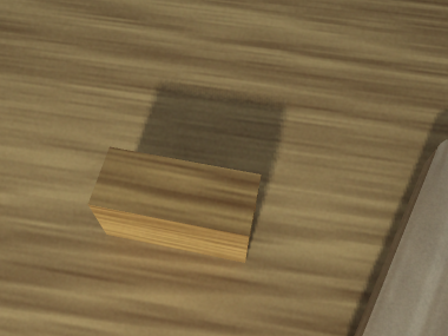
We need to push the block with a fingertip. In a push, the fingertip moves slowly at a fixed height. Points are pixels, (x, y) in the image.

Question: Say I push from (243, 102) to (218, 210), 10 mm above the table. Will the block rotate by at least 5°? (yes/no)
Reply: yes
